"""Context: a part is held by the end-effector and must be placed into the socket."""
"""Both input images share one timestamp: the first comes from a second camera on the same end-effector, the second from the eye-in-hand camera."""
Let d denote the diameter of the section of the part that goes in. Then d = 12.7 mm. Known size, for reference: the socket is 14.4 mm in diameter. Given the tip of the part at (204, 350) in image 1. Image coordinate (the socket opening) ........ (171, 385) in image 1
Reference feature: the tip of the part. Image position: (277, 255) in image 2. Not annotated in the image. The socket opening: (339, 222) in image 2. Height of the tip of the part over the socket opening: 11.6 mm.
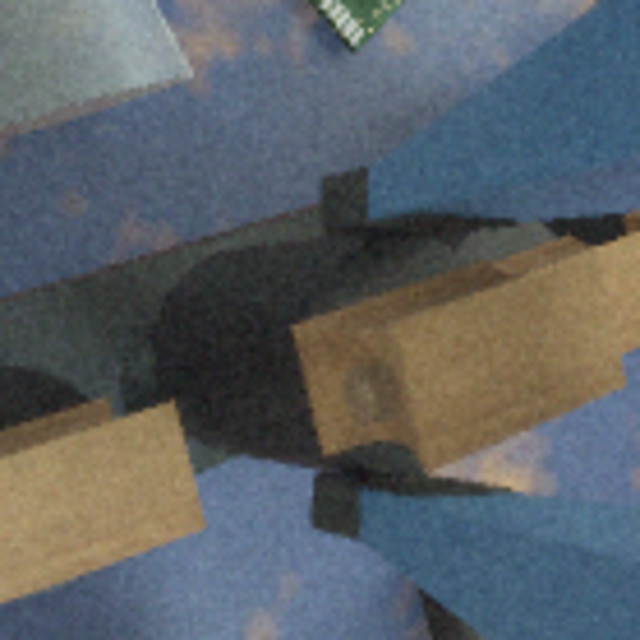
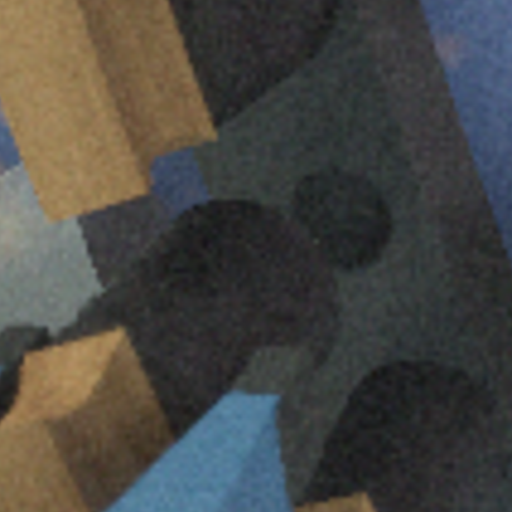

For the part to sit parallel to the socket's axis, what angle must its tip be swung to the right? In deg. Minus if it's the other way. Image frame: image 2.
+1
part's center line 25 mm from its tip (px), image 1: (294, 352)
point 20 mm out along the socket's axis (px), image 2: (290, 280)
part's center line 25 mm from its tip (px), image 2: (207, 341)
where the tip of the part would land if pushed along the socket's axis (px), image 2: (306, 223)
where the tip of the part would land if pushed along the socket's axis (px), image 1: (169, 350)

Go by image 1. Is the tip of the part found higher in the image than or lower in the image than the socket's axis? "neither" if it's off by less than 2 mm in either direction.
higher
